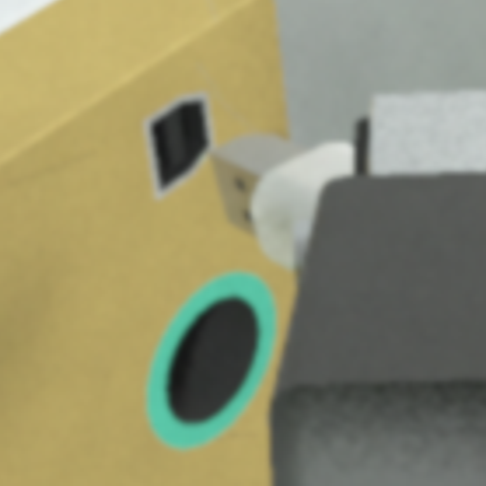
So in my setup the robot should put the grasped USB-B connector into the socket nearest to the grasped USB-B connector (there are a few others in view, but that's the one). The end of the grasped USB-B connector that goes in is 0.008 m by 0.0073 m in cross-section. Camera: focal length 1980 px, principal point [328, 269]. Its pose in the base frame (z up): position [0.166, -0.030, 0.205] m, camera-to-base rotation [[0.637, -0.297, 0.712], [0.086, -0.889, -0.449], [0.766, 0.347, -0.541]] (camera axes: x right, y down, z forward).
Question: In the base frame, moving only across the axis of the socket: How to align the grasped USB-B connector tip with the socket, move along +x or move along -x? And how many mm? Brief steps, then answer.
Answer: Move down in the image ≈ -0.3 mm, along [-0.50, -0.86, 0.00]
Move farther from the camera ≈ 3.9 mm, along [0.86, -0.50, 0.00]
x: -0.3 × -0.5 + 3.9 × 0.86 = 3.5 mm
So: +x, 3.5 mm
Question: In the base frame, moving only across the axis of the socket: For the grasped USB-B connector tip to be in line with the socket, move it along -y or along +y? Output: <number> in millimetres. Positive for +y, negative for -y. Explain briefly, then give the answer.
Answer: Move down in the image ≈ -0.3 mm, along [-0.50, -0.86, 0.00]
Move farther from the camera ≈ 3.9 mm, along [0.86, -0.50, 0.00]
y: -0.3 × -0.86 + 3.9 × -0.5 = -1.7 mm
So: -1.7
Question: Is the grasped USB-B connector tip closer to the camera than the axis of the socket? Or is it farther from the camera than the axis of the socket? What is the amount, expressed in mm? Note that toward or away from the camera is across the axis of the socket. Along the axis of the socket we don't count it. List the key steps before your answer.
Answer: Leading end at [247, 172], socket at [180, 140]
Gap along the axis ≈ 12.5 mm
Pushed straight in, it lands at [158, 133]
Its miss has a component of 23.1 px closer to the camera
Scale that way ≈ 5.97 px/mm
Offset = 23.1 / 5.97 = 3.9 mm
So: closer, 3.9 mm
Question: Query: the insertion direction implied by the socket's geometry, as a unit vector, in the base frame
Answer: [0.00, 0.00, -1.00]
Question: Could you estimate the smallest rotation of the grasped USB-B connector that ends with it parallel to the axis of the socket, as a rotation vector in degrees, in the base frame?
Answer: [10, 19, 0]
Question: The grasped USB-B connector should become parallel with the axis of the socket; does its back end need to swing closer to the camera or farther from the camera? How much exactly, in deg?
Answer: farther, 21°
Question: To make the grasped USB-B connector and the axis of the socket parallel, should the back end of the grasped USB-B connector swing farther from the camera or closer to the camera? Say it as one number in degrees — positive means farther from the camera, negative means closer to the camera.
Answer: +21
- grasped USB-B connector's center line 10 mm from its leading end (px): [298, 196]
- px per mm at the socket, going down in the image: 9.5
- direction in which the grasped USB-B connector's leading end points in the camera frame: [-0.52, -0.27, 0.81]
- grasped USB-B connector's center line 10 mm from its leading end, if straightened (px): [323, 205]
